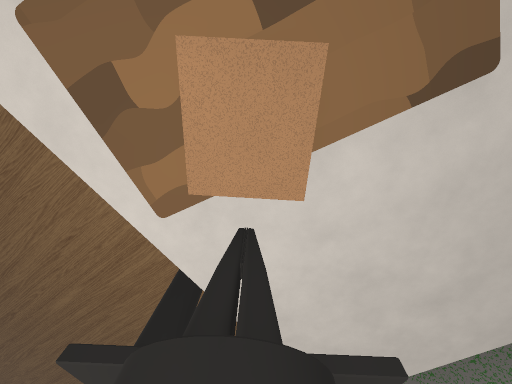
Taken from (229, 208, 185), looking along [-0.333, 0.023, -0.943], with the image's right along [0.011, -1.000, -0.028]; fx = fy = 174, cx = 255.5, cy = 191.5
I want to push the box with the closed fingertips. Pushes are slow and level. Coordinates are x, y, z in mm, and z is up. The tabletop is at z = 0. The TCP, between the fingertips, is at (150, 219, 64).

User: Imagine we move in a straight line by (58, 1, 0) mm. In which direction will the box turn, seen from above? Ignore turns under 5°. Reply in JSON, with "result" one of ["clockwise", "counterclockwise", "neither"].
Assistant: {"result": "neither"}

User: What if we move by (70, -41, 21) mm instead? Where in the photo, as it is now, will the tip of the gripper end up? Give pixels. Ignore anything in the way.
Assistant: (316, 148)

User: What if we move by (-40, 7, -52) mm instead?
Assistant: (244, 239)

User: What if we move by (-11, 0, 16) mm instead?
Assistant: (244, 259)

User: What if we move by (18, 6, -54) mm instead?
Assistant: (244, 191)
